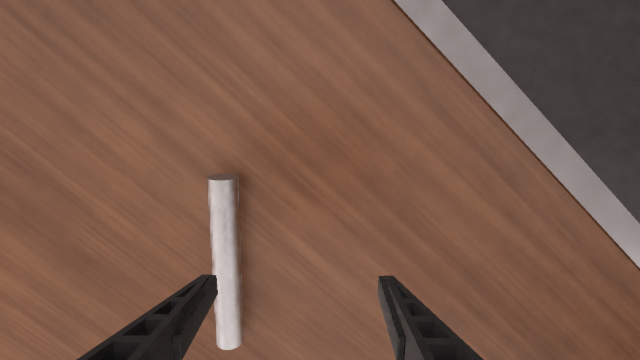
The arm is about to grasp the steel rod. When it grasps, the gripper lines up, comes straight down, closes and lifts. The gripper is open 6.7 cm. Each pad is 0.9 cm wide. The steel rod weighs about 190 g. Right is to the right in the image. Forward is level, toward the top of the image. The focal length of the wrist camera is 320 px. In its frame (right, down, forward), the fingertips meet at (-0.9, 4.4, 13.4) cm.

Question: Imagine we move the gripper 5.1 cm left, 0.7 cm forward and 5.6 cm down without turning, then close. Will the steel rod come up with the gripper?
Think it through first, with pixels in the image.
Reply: Open fingertips: (160, 220) and (275, 220)
Their height above the table: 0.7 cm
Way in: clear.
The fingers overlap it by 1.0 cm from their tips.
Width at the pads: 1.6 cm
Once gripped, the pads press on it head-on.
Weight: about 190 g
Center of mass: (226, 263), 2.7 cm horizontally from the middle of where it's gripped
The pads can hold that.
Answer: Yes.
